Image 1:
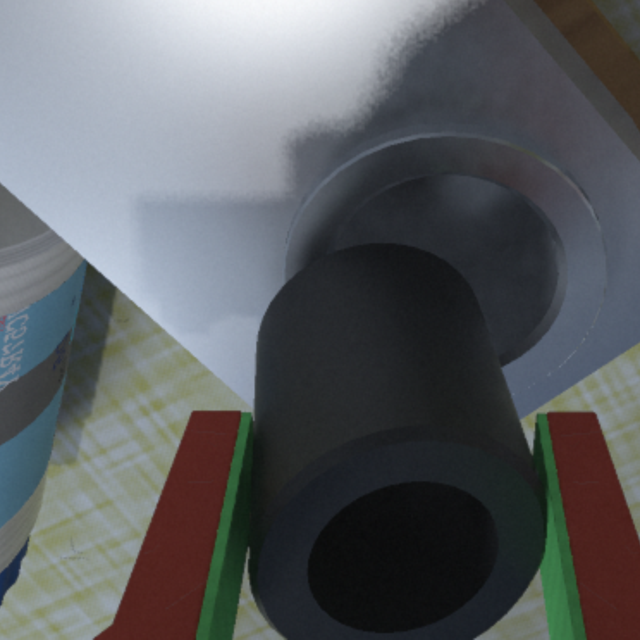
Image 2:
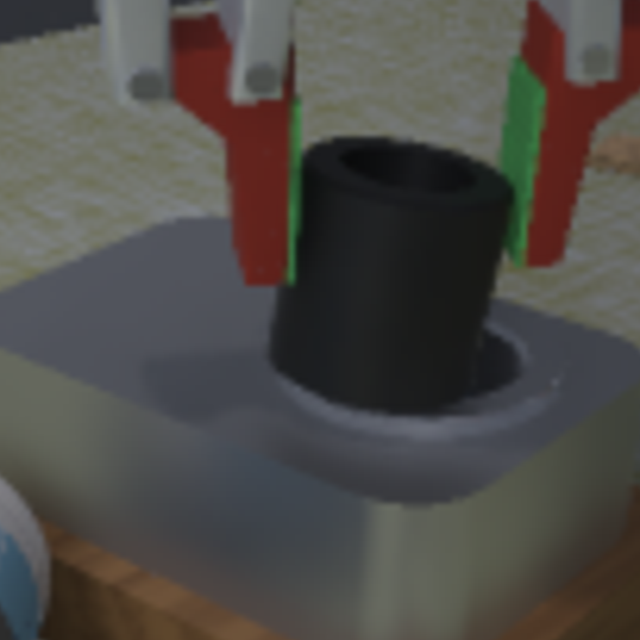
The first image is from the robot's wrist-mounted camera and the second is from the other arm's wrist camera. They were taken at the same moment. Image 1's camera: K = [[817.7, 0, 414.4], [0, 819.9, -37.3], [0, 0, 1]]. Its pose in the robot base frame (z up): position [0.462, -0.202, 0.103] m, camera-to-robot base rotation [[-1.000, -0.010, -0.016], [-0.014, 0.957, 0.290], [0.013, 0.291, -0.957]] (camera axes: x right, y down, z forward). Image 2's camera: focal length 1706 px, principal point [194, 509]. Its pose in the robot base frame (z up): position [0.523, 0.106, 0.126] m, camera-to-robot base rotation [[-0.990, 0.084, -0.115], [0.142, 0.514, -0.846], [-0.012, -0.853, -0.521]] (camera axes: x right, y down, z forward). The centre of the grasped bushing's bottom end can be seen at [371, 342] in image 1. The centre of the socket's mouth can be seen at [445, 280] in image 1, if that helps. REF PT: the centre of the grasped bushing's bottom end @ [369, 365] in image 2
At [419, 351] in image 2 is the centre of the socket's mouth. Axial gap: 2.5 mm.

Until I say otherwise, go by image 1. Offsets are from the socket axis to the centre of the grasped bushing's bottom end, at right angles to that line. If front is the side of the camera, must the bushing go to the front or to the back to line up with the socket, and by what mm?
To the front, 8.1 mm.

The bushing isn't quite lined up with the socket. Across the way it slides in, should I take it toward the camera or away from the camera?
toward

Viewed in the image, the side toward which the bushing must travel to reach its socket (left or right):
Right

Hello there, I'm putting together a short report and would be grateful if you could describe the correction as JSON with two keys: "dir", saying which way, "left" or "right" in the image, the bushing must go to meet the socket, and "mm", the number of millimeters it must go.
{"dir": "right", "mm": 10.2}

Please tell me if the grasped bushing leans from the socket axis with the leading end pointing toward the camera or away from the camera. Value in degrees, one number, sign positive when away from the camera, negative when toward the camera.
1

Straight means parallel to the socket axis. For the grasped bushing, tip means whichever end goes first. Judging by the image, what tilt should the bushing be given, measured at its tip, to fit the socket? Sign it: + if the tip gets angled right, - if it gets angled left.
8°

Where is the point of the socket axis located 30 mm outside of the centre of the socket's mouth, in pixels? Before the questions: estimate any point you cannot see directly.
[459, 473]

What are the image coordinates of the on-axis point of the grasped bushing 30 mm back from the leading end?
[403, 549]

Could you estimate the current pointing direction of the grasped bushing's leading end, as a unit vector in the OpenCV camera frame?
[-0.16, -0.27, 0.95]

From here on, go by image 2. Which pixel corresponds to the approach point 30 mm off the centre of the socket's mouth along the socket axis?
[431, 169]

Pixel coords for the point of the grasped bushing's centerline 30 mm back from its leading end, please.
[406, 175]

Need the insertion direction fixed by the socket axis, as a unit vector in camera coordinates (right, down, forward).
[0.01, 0.85, 0.52]

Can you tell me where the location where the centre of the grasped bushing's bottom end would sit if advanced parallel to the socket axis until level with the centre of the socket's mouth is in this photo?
[368, 379]

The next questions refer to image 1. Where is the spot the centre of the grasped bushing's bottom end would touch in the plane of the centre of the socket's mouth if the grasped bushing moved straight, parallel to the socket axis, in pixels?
[372, 329]

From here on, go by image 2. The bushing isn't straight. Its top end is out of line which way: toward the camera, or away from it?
away
